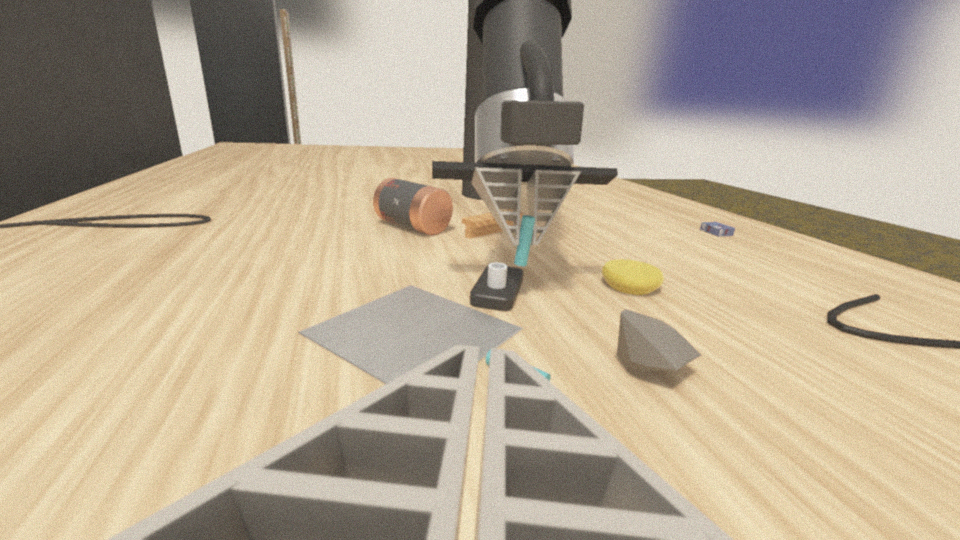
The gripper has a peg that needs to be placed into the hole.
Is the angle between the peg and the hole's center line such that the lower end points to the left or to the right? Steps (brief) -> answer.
Lower end at (520, 264)
30 mm back along its center line: (527, 221)
If it were straight, that would be at (524, 222)
The difference has a component of 3.7 px to the right
At about 1.51 px/mm, that's 3.7 / 1.51 = 2.5 mm
Its upper end leans asin(2.5 / 30) = 5° that way, so its lower end points to the left
Answer: left
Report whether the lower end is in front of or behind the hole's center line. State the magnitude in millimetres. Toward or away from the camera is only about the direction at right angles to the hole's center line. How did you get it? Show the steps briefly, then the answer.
Lower end at (520, 264), hole at (497, 265)
Gap along the axis ≈ 2.1 mm
Pushed straight in, it lands at (520, 266)
Its miss has a component of 0.8 px away from the viewer
Scale that way ≈ 0.52 px/mm
Offset = 0.8 / 0.52 = 1.5 mm
Answer: 1.5 mm behind
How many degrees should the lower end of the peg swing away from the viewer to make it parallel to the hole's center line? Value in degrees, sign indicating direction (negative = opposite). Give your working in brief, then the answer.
If it were straight, the peg would be seen about 70° from end-on
It's seen about 74° from end-on
Its upper end leans 74 - 70 = 4° away from the viewer, so its lower end points toward the viewer
Answer: 4
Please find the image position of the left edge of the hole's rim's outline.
(491, 265)
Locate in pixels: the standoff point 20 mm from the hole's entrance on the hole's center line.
(499, 238)
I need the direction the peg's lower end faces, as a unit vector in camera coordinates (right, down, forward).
[-0.14, 0.94, 0.30]
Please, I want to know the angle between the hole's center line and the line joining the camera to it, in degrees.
69
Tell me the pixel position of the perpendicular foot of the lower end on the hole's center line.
(498, 263)
